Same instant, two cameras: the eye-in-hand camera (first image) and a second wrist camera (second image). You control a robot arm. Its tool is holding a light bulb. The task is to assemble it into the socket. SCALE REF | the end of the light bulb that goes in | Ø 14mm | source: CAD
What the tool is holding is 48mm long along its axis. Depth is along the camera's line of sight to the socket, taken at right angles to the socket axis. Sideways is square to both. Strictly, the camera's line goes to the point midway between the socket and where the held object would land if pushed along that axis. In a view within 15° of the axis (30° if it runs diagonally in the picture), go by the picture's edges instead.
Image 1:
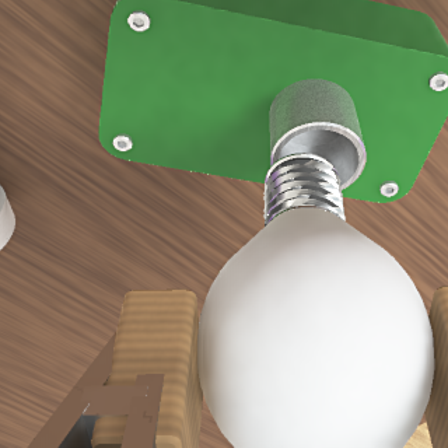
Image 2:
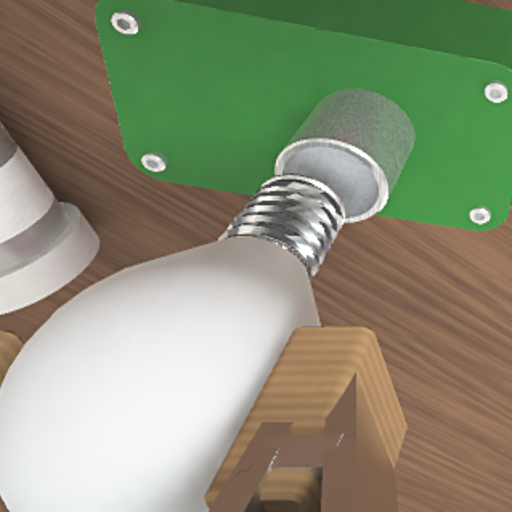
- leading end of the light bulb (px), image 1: [301, 179]
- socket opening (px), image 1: [318, 161]
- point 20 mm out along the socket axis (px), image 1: [329, 245]
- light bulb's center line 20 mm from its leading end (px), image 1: [308, 268]
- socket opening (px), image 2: [331, 184]
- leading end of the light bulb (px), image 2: [303, 204]
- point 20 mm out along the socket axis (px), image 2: [272, 279]
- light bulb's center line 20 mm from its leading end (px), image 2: [235, 306]
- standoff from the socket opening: 3.4 mm
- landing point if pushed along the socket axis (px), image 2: [313, 190]
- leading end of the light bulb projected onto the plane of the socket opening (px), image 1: [300, 167]
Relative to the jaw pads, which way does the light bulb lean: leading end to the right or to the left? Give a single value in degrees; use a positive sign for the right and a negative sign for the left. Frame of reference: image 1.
1
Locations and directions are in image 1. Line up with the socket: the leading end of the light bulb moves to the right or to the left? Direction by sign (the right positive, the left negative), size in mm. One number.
3.5
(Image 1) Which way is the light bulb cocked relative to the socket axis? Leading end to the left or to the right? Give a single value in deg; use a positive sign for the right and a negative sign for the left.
1
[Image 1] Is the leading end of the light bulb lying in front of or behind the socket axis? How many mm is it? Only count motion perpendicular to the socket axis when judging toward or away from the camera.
0.9 mm behind
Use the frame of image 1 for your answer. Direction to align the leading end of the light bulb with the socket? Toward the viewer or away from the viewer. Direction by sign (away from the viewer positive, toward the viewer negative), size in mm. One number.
-0.9
